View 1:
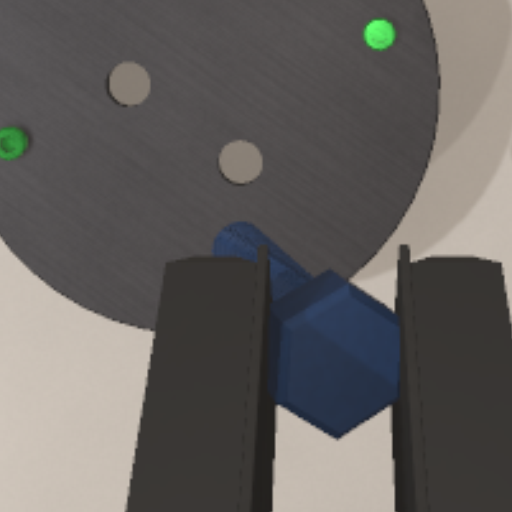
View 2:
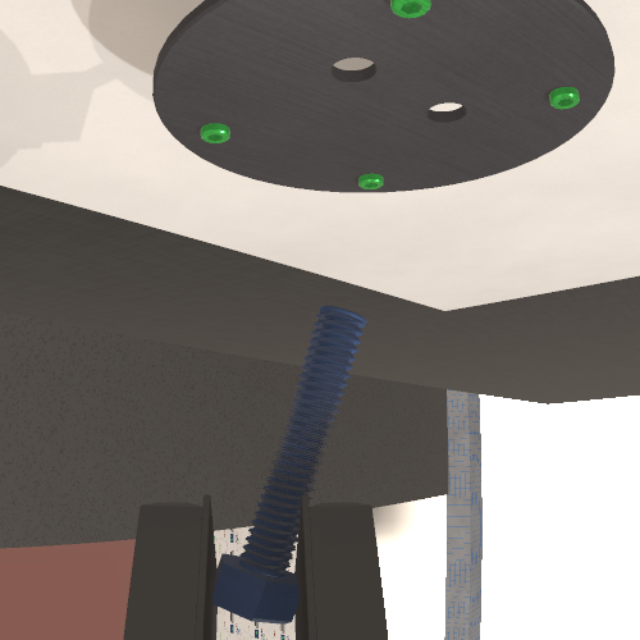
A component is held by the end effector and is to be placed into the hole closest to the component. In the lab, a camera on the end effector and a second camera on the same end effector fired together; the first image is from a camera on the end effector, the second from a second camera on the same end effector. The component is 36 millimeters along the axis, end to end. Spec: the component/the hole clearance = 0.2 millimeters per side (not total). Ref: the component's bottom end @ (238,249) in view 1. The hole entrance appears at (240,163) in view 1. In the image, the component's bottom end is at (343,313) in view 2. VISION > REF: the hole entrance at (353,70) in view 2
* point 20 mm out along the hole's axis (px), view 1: (223,194)
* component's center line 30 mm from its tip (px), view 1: (320,337)
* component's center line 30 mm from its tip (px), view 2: (264,561)
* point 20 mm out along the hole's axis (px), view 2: (362,205)
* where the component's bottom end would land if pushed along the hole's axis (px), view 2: (332,59)
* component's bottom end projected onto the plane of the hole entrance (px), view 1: (262,181)
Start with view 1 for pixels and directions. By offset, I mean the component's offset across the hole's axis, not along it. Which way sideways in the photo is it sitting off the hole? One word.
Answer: right
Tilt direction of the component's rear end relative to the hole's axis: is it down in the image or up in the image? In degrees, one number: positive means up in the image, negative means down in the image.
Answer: 2
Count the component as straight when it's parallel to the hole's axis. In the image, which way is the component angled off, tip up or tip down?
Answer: Tip down
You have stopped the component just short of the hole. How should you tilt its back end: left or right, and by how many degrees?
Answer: Left, 18°
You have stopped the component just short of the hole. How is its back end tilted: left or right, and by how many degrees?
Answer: Right, 18°
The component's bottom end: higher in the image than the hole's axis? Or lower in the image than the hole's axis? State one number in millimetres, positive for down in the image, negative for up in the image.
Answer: 2.6
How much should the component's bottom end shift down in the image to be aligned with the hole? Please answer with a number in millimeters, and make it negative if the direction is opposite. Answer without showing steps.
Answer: -2.6
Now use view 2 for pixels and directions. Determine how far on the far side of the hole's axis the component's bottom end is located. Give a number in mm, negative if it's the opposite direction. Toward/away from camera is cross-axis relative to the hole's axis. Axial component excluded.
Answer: -3.1
